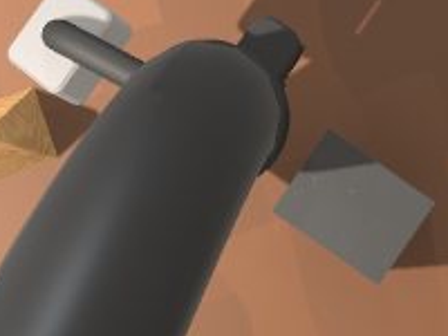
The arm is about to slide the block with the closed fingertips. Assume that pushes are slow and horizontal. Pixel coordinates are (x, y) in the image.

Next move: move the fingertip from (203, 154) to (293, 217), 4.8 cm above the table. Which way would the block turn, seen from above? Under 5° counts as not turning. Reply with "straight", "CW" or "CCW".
CCW
